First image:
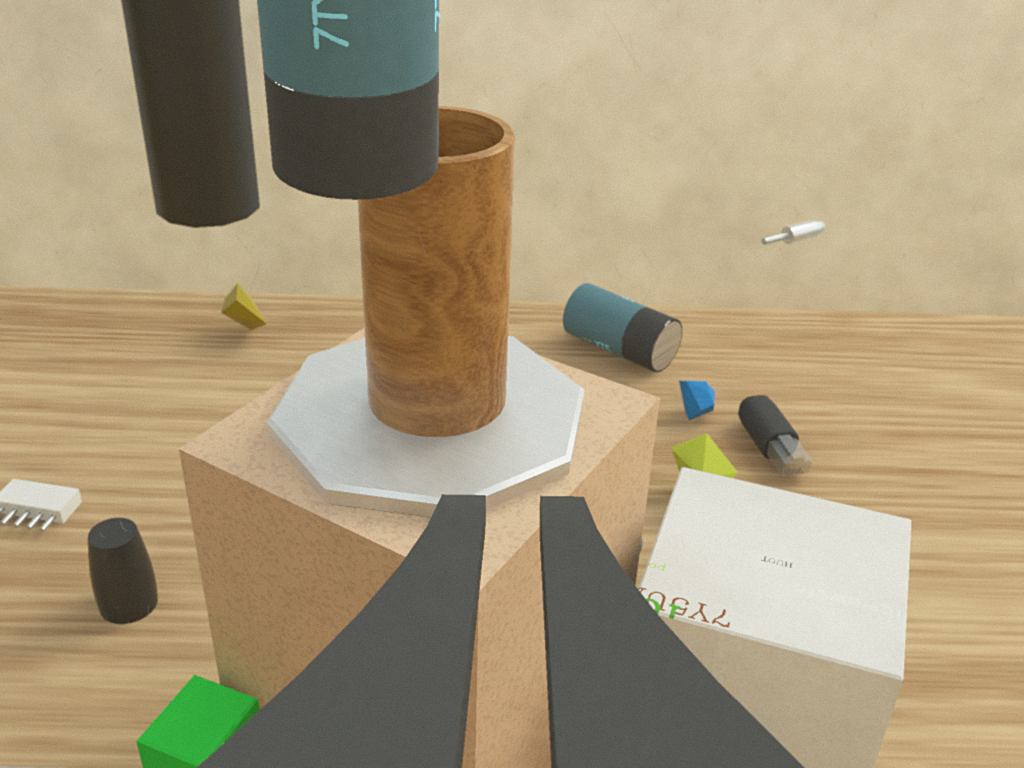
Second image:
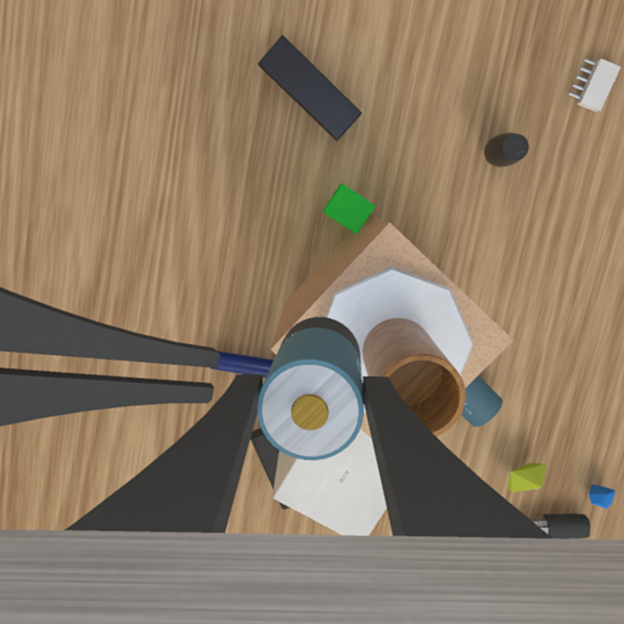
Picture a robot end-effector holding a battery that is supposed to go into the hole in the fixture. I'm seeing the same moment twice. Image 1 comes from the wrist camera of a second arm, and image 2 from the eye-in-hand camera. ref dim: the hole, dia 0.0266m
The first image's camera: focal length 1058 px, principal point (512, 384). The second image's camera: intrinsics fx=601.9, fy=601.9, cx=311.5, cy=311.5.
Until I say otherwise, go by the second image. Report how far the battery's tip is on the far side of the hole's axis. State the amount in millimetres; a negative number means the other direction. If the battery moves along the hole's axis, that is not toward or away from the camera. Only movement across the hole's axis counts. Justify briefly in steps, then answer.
The second image: leading end at (320, 355), hole at (420, 397)
The first image: leading end at (356, 164), hole at (435, 131)
Let g be the gap along the axis, d the offset away from the second image's camera, and s the offset to the right in the second image
s ≈ -27.9 mm
In the second image it looks -25.9 mm out along the axis: 0.36 g + 0.92 d + 0.17 s = -25.9
In the first image it looks -5.2 mm out along the axis: 0.94 g + 0.14 d + 0.31 s = -5.2
Solving: g = 7.5 mm, d = -25.9 mm
So: -25.9
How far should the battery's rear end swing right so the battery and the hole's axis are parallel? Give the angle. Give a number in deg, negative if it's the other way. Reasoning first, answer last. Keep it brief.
Leading end at (320, 355)
50 mm back along its center line: (310, 411)
If it were straight, that would be at (320, 410)
The difference has a component of 10.8 px left
At about 4.12 px/mm, that's 10.8 / 4.12 = 2.6 mm
Its rear end leans asin(2.6 / 50) = 3° that way, so its leading end points right
So: 3
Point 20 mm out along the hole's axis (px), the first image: (434, 24)
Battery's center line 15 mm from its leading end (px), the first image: (352, 71)
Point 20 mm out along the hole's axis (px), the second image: (431, 419)
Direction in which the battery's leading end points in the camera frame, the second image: [0.06, -0.20, 0.98]
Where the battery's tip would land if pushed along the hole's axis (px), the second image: (319, 349)
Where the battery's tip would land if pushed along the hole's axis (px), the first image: (358, 208)
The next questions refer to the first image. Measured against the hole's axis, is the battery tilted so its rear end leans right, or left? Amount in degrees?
1 degree right
